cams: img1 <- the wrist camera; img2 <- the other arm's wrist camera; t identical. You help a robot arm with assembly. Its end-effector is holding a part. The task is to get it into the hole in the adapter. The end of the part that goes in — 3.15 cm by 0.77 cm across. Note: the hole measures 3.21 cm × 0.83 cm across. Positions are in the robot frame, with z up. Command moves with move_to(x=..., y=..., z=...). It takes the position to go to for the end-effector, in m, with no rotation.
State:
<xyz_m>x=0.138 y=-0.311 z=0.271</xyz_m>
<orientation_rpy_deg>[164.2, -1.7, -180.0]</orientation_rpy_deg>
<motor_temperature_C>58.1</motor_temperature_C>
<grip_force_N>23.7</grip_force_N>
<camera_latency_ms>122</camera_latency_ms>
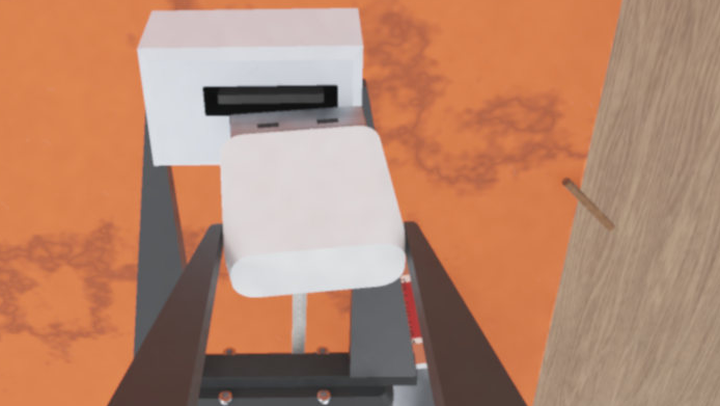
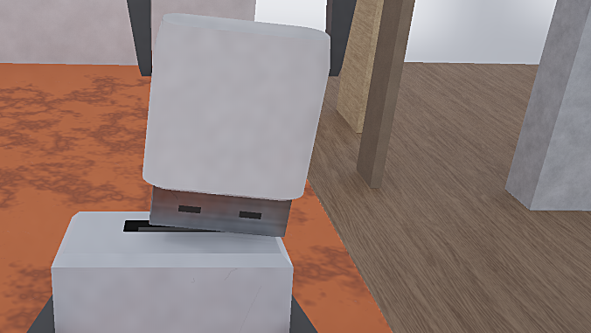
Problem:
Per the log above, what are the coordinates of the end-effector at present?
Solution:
x=0.138 y=-0.311 z=0.271
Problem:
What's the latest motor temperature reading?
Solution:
58.1 C
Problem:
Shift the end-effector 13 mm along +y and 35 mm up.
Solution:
move_to(x=0.138, y=-0.298, z=0.306)
